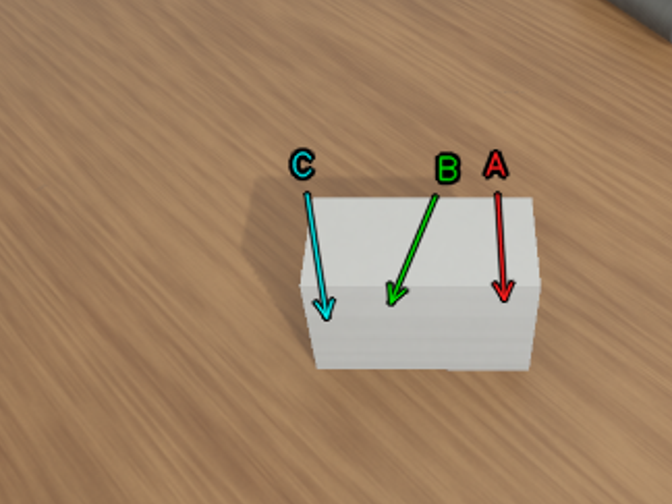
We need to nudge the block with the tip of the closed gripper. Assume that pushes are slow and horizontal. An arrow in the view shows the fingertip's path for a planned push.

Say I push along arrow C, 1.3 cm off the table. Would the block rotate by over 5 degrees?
Yes
